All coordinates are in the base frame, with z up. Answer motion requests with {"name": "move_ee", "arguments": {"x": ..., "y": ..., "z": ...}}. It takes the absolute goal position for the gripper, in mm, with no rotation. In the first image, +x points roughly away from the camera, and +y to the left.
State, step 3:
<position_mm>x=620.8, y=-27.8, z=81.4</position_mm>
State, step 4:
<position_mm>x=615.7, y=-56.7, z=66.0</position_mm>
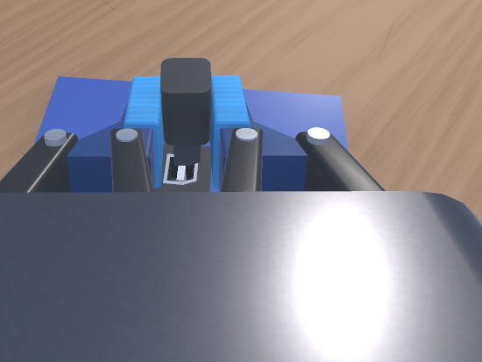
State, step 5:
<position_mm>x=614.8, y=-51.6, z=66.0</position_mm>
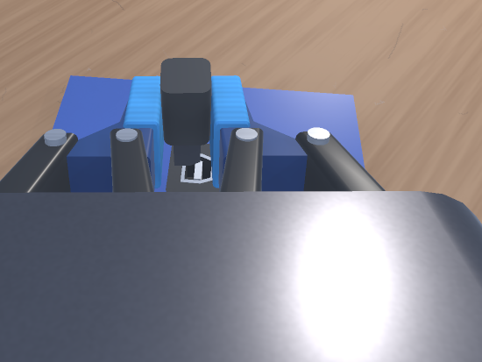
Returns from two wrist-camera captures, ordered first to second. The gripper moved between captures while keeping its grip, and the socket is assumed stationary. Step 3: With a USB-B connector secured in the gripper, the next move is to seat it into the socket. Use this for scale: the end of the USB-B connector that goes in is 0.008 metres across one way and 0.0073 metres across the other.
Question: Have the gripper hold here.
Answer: {"name": "move_ee", "arguments": {"x": 614.8, "y": -51.6, "z": 66.0}}
